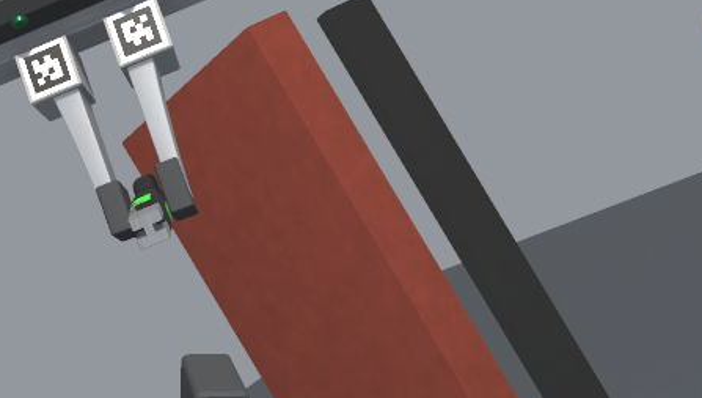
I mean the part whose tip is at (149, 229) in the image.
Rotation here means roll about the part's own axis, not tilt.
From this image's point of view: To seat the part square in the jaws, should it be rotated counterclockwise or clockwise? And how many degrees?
2° clockwise
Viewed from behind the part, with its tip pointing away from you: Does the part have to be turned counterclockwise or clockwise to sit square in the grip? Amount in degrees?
2° counterclockwise
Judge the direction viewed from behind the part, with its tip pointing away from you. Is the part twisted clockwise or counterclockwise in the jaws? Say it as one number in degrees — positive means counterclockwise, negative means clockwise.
-2
